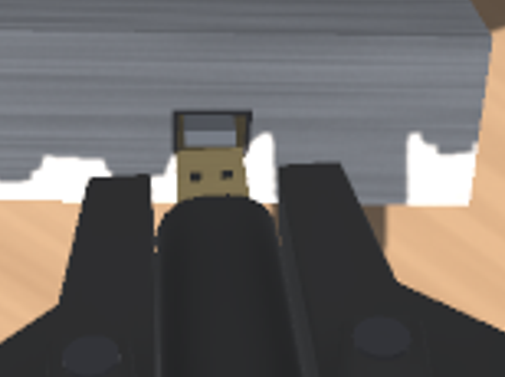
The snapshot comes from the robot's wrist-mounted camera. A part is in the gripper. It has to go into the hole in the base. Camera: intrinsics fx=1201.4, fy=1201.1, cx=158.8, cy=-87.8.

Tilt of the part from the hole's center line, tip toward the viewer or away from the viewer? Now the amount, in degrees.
0.0°
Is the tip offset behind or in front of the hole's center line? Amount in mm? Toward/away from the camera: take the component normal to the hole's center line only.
in front, 1.0 mm
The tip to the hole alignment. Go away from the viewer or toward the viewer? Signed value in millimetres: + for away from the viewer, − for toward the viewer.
+1.0
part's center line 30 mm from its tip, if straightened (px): (228, 350)
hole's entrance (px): (211, 141)
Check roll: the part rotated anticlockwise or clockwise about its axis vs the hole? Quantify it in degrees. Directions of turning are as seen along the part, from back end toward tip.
anticlockwise, 5.2°
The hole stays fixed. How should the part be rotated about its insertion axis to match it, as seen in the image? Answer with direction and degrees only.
clockwise 5.2 degrees
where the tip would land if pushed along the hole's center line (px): (205, 135)
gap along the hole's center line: 8.9 mm
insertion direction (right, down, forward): [-0.02, -0.36, 0.93]
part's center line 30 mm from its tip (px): (228, 350)
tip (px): (209, 174)
